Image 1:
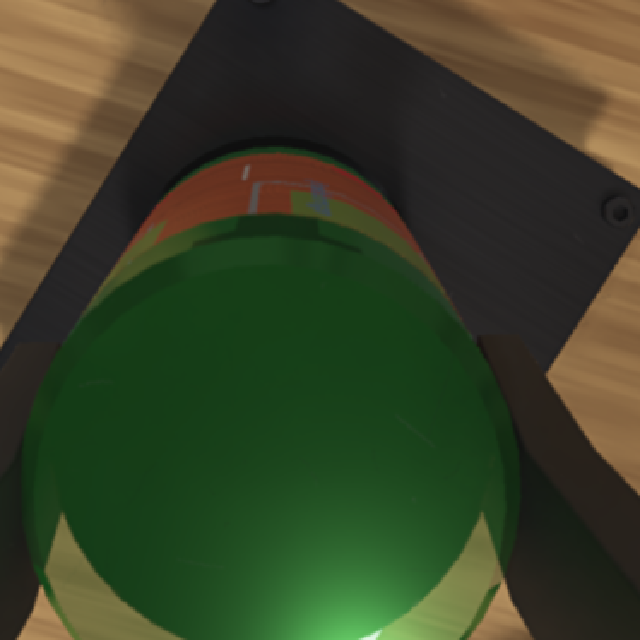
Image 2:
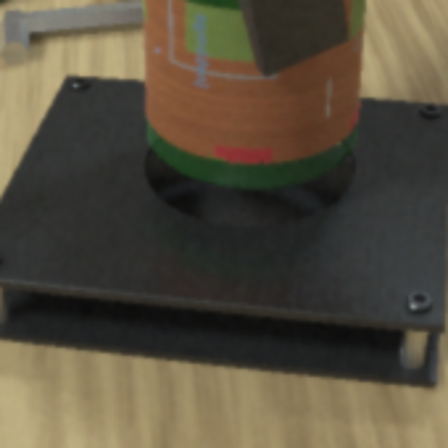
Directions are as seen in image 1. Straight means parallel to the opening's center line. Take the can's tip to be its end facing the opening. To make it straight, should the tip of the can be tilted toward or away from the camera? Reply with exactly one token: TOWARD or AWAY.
TOWARD

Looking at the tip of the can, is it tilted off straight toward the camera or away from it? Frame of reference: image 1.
Away
